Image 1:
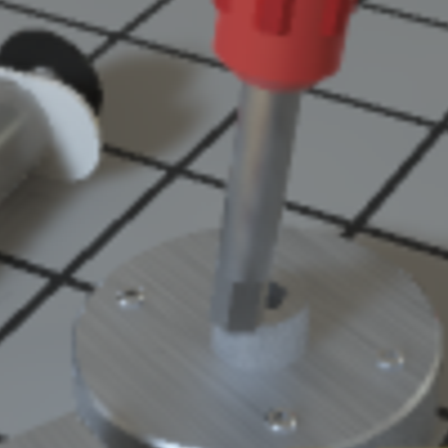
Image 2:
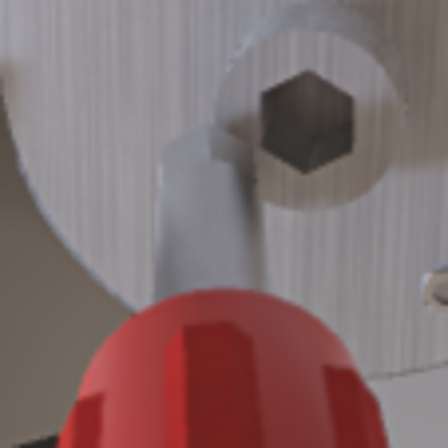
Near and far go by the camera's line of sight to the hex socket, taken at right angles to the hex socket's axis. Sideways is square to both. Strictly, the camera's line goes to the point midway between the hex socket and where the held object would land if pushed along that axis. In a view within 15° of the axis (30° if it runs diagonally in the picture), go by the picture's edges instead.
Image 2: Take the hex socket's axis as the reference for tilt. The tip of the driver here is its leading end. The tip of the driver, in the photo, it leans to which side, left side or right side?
left

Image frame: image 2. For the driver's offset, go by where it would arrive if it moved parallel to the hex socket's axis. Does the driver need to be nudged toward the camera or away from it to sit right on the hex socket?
Toward it

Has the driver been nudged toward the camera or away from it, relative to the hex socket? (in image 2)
Away from it

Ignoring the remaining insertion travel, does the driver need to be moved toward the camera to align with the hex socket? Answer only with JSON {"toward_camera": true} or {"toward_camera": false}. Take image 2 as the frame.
{"toward_camera": true}

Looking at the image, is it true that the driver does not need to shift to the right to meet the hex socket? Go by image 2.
No

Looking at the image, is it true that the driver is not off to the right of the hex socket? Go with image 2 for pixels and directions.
Yes
